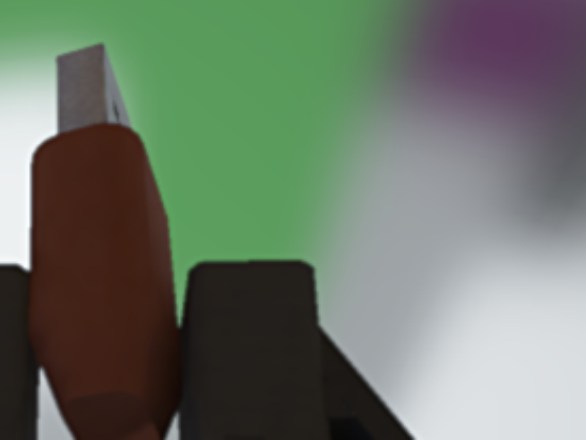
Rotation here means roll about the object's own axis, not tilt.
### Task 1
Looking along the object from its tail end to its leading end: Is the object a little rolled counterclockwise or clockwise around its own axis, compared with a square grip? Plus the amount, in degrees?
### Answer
Counterclockwise, 15°

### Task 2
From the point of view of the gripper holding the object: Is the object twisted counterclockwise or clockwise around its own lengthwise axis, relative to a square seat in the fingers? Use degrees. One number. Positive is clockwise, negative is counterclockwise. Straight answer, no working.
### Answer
-15
